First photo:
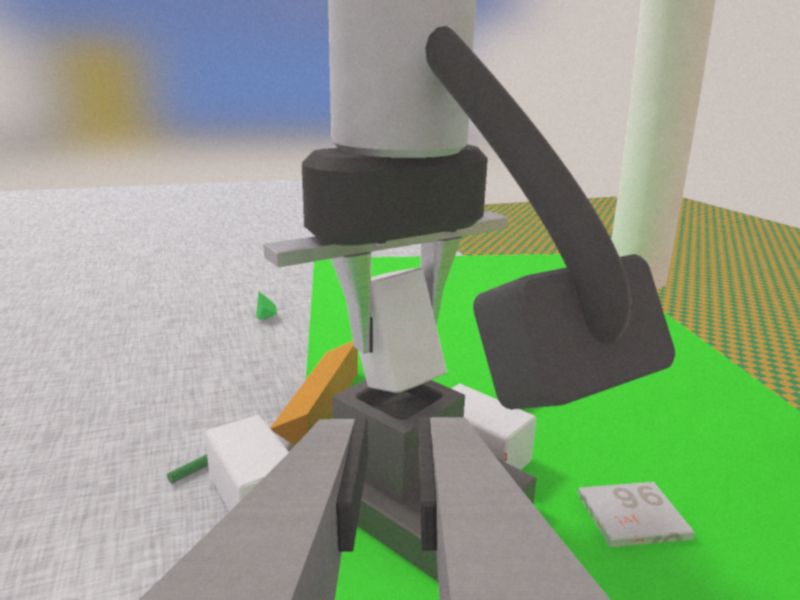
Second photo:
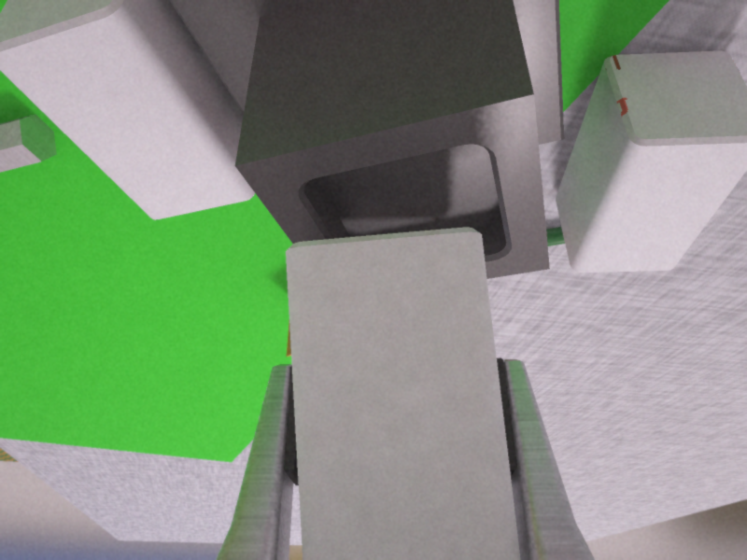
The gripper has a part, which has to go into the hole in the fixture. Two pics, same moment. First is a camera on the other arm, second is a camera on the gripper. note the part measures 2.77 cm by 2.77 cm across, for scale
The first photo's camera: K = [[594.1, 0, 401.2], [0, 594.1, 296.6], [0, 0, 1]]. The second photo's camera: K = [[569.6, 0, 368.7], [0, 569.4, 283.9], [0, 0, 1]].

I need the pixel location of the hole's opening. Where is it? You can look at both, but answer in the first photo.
[399, 395]
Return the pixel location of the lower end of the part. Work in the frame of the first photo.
[407, 380]
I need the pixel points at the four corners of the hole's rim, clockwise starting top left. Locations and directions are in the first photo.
[354, 396], [396, 373], [444, 394], [402, 420]
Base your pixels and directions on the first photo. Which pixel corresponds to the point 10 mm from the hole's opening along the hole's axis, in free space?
[399, 375]
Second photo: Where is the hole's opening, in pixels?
[411, 223]
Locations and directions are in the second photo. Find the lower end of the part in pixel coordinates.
[383, 255]
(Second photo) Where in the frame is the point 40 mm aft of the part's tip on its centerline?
[406, 518]
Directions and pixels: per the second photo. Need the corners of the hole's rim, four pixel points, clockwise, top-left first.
[297, 186], [487, 144], [508, 255], [357, 281]
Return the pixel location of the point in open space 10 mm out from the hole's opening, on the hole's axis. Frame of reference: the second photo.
[414, 275]
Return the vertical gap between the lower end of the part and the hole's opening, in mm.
5.5 mm
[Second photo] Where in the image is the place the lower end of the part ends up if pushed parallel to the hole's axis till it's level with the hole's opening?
[383, 228]
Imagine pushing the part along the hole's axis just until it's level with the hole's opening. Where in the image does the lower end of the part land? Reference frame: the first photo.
[407, 391]
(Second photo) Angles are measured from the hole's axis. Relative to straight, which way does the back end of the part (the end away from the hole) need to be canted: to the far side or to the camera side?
Camera side
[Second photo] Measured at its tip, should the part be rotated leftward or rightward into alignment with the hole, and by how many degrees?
Rightward, 3°
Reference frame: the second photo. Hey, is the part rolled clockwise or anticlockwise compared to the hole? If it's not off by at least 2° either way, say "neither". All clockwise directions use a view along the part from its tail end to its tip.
Clockwise
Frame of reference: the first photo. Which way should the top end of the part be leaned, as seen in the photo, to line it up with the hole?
Right
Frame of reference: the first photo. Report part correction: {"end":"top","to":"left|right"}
{"end":"top","to":"right"}
